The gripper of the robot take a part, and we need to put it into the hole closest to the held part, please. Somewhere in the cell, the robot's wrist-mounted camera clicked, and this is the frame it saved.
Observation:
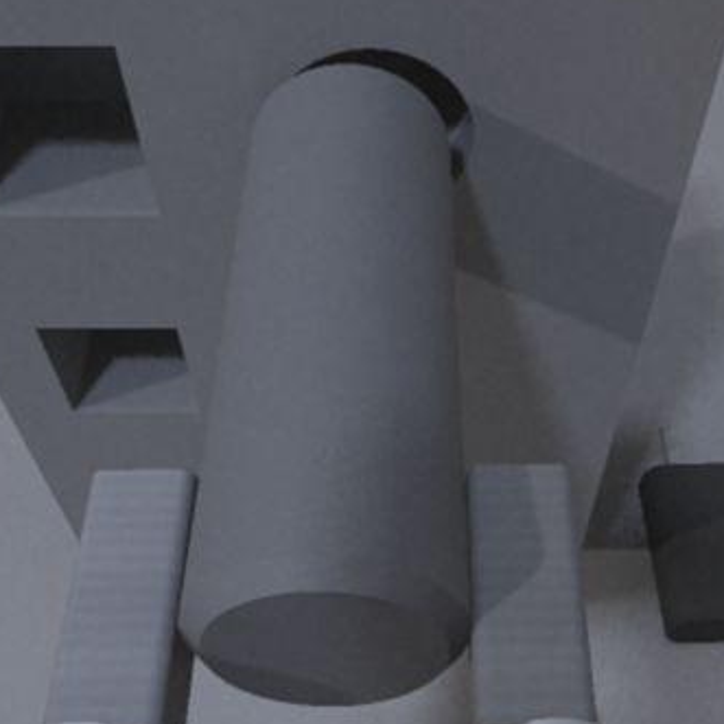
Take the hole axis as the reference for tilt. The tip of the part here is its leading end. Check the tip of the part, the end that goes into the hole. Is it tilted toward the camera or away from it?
Away from it
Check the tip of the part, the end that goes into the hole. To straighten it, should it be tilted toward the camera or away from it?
Toward the camera
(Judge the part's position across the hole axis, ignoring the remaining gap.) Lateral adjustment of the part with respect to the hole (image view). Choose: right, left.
Right
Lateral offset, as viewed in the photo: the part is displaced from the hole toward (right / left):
Left
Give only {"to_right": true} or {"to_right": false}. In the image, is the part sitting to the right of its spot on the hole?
{"to_right": false}
